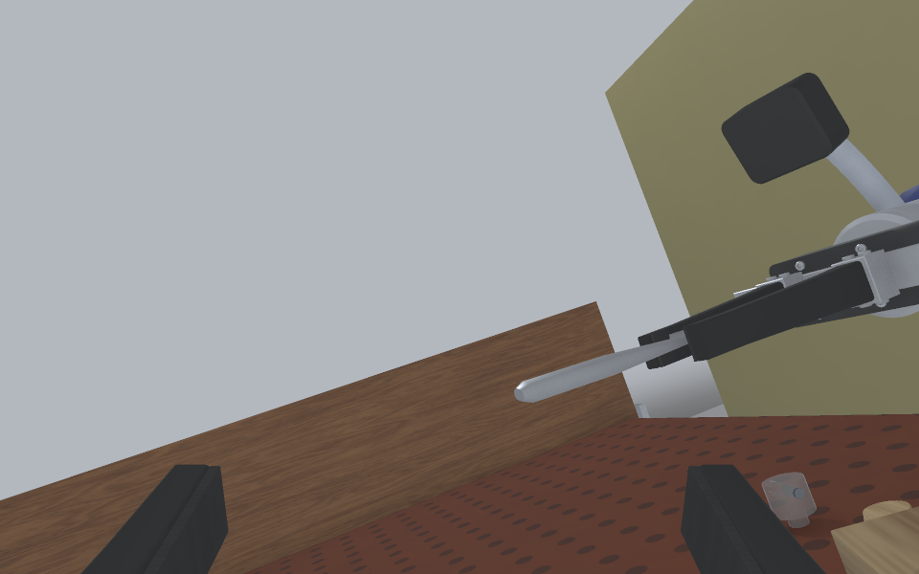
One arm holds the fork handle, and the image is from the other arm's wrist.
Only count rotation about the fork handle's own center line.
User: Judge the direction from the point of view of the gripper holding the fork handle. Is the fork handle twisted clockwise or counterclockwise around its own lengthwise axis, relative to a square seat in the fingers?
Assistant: Counterclockwise

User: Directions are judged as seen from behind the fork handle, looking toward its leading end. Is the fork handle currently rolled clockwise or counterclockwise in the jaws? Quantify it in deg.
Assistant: Counterclockwise, 17.4°
